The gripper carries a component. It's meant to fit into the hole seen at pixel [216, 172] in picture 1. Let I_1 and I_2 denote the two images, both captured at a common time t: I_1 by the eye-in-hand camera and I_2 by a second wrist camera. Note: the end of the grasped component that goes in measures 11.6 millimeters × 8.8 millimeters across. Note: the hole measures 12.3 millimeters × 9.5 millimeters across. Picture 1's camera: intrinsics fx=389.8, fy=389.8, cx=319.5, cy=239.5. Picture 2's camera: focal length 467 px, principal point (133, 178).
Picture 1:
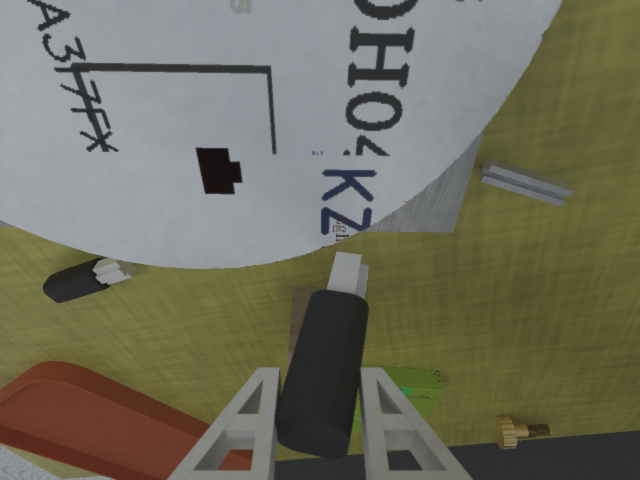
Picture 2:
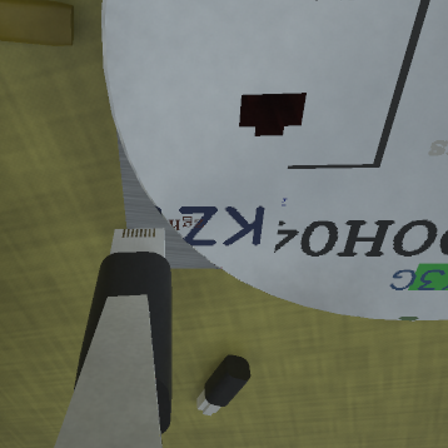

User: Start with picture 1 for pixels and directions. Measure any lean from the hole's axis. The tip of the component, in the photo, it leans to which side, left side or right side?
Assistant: right

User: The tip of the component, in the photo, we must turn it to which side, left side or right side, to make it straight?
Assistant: left

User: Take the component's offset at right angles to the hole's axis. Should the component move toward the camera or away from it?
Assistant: toward

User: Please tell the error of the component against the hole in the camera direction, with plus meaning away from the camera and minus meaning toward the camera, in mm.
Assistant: +23.6 mm
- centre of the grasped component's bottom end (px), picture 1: (348, 268)
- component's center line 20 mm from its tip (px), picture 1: (335, 326)
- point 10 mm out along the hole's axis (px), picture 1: (206, 196)
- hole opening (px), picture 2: (271, 110)
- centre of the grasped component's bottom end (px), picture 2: (140, 239)
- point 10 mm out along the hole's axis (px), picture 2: (281, 137)
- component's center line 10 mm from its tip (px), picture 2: (137, 264)
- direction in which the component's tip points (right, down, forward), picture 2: [0.07, -0.43, 0.90]
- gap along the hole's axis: 3.1 mm
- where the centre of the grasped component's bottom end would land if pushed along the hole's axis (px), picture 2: (141, 230)
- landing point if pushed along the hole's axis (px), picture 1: (347, 260)
